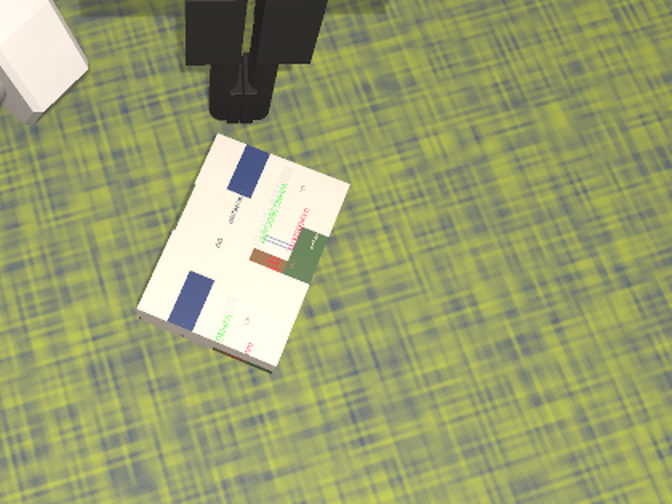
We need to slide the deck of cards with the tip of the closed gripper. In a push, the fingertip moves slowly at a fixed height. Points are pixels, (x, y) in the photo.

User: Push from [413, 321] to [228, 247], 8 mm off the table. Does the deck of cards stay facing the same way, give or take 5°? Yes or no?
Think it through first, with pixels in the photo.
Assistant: In the photo, it goes mostly left.
The center of mass is at [244, 252].
The push's line passes through the center of mass.
Pushing left, through the center of mass, slides it with almost no turn.
Answer: Yes
